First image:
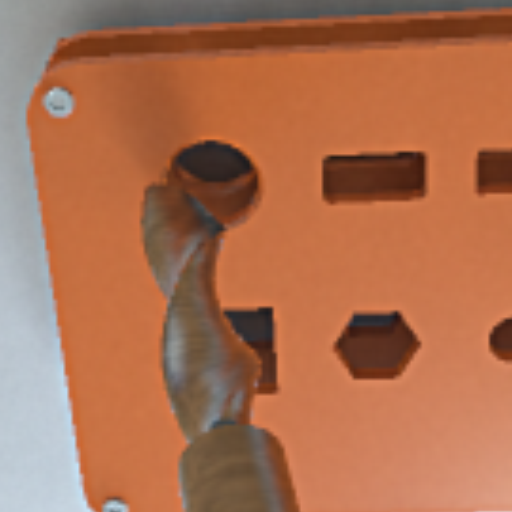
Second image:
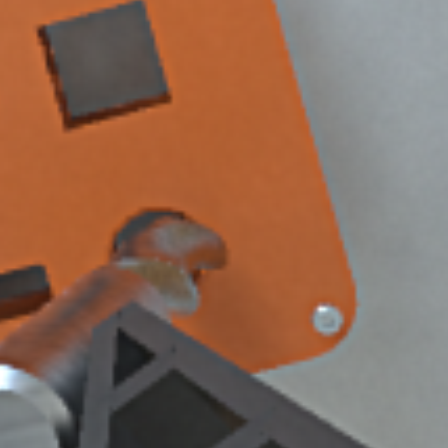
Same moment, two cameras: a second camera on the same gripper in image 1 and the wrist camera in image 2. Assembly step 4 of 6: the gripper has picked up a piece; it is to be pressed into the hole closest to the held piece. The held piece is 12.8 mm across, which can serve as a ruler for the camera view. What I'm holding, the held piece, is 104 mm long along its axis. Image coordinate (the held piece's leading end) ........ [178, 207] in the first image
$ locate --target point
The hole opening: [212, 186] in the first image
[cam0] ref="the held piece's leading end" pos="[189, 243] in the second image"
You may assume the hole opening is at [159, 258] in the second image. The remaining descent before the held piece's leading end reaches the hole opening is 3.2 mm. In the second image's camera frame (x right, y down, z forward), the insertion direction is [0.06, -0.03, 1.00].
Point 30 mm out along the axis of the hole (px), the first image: [204, 276]
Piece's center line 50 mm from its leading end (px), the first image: [222, 417]
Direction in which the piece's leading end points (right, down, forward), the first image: [-0.17, -0.55, 0.82]
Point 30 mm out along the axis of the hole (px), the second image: [163, 314]
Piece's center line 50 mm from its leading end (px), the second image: [127, 310]
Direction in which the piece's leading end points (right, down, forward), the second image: [0.24, 0.05, 0.97]
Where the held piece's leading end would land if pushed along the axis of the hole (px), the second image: [188, 238]
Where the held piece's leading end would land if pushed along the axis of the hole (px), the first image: [179, 198]
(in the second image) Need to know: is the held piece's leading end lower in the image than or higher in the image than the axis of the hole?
Higher
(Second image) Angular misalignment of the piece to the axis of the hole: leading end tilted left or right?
Right
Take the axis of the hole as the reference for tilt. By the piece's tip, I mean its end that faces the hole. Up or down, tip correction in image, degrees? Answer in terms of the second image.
Up 4°
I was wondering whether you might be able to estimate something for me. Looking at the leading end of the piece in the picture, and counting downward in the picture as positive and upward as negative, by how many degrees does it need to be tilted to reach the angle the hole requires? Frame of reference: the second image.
-4°
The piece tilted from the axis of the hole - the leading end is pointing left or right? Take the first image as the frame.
Left
